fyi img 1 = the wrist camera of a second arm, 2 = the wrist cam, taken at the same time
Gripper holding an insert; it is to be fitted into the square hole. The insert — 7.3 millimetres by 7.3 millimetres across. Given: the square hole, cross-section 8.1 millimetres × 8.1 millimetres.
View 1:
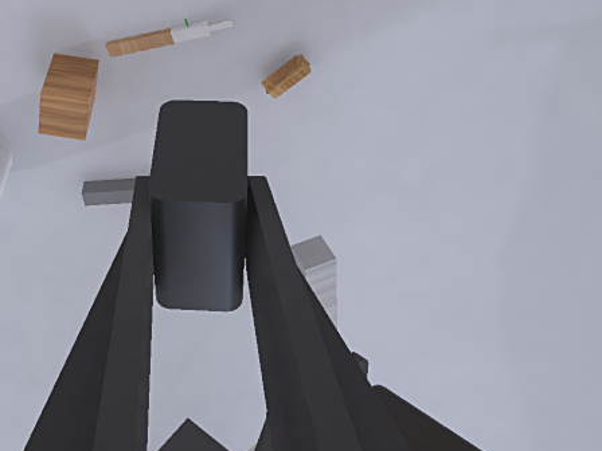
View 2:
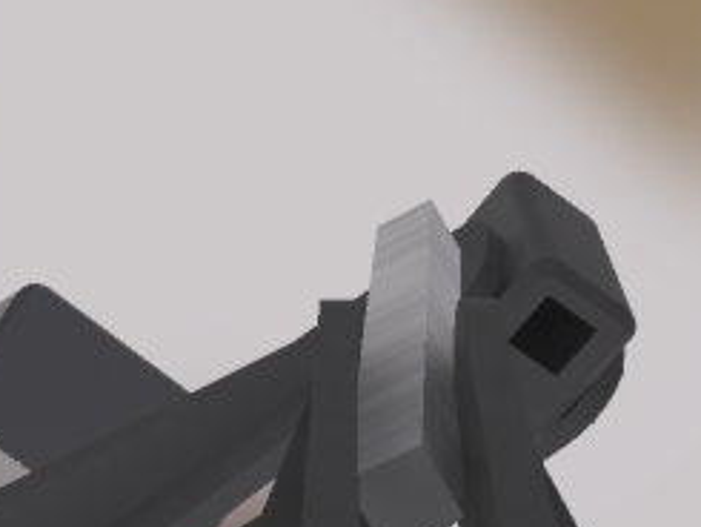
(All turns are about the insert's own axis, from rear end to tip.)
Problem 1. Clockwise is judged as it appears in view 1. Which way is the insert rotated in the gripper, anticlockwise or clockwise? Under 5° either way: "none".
Clockwise
